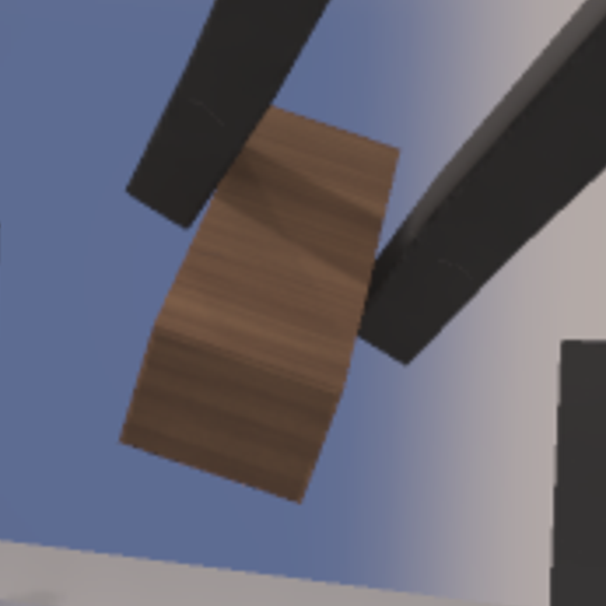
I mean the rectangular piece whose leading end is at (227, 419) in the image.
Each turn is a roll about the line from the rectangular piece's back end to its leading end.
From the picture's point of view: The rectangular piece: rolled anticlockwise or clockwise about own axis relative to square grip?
anticlockwise
